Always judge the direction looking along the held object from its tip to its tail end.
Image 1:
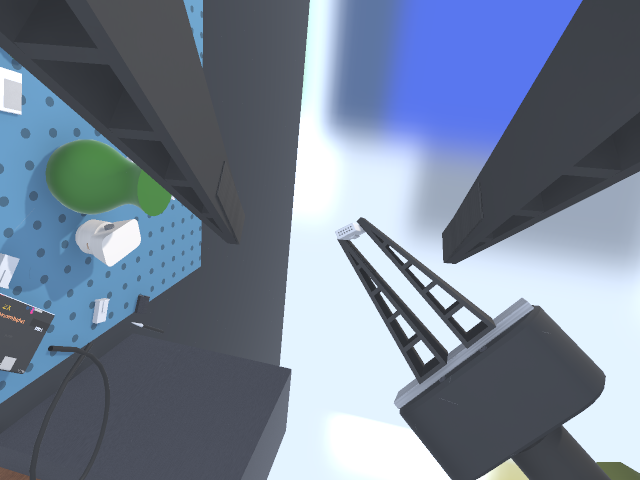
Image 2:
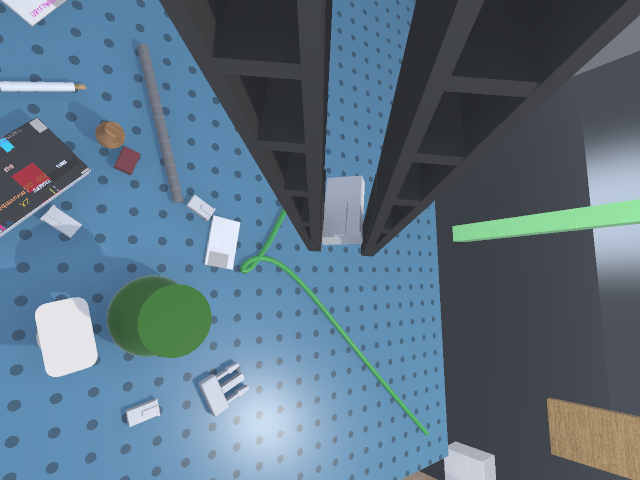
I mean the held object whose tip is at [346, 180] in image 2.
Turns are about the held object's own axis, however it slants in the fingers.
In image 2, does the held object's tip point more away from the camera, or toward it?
Away
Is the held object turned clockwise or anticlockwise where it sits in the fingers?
Clockwise
